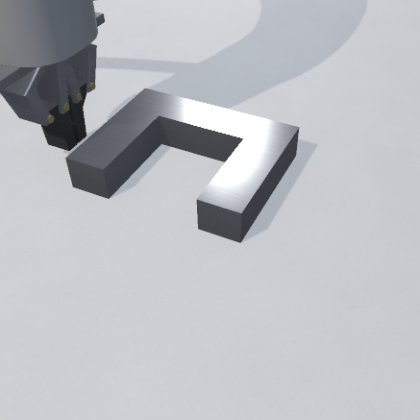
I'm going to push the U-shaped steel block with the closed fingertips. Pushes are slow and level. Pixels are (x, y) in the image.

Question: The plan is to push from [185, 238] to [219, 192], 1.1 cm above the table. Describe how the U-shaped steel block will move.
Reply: It slides, and turns counterclockwise by about 15° (seen from above).
